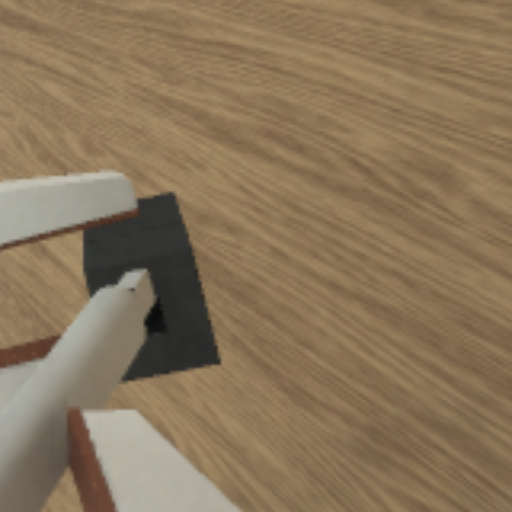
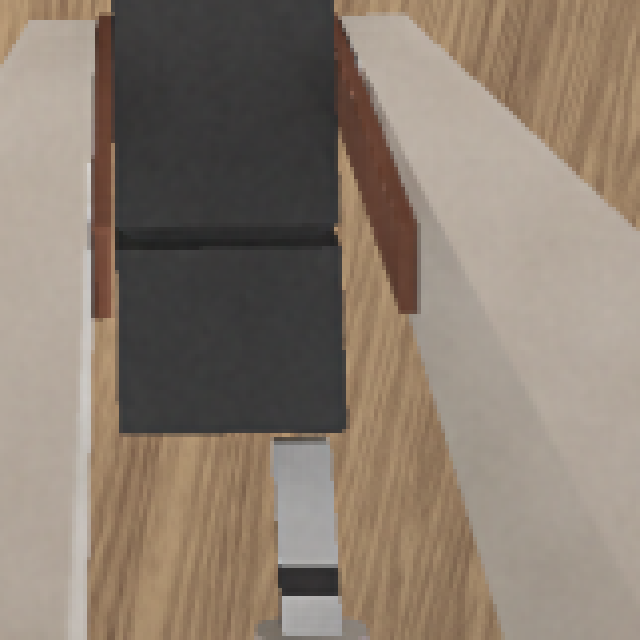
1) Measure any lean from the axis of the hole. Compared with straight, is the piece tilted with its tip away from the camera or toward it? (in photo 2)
It's tilted with its tip away from the camera.
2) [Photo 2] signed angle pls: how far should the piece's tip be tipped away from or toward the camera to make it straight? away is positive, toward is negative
-16.0°
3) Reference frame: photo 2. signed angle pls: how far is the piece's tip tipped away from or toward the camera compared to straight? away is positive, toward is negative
+16.0°
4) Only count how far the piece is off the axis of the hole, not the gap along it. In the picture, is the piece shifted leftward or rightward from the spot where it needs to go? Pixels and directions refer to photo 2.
It's shifted rightward.
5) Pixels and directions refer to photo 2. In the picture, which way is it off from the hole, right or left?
right
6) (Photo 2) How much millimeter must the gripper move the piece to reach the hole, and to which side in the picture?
6.2 mm to the left
